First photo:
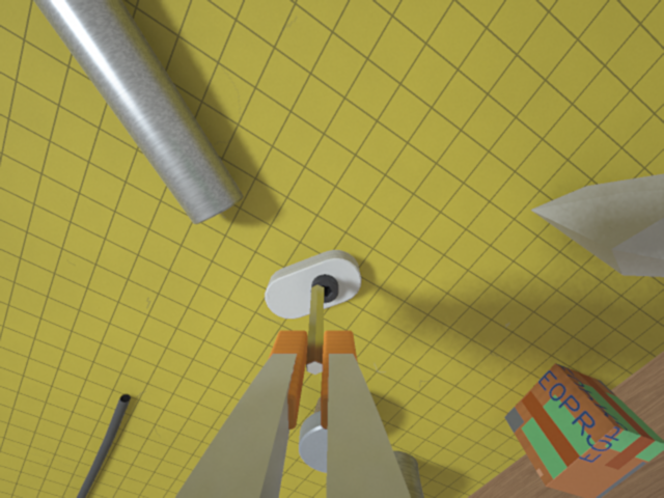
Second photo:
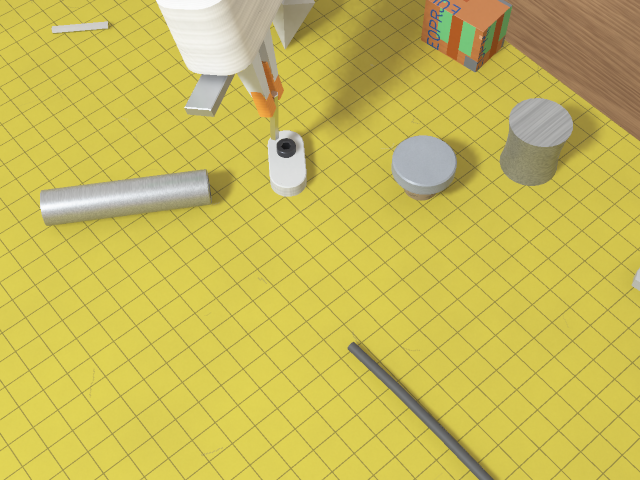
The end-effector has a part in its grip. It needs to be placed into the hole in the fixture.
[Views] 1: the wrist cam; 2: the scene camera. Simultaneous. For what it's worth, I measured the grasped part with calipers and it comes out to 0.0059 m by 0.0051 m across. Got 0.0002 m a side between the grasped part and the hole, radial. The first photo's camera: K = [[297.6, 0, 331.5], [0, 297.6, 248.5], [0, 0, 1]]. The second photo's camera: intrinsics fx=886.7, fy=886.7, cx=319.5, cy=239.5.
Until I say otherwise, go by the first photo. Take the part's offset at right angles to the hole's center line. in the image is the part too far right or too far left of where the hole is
too far left
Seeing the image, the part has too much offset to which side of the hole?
The left
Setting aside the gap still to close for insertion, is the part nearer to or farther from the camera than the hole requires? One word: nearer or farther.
nearer
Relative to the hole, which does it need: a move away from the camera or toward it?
away
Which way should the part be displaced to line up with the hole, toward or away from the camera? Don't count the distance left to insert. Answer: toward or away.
away
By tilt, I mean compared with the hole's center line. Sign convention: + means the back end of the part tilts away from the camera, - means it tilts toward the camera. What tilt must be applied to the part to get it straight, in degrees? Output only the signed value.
-2
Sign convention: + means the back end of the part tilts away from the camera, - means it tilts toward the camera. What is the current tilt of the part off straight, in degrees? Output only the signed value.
+2
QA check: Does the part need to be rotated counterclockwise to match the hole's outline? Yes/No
Yes
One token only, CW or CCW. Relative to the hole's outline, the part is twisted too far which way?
CW
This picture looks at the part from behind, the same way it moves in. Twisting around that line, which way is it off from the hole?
Clockwise.
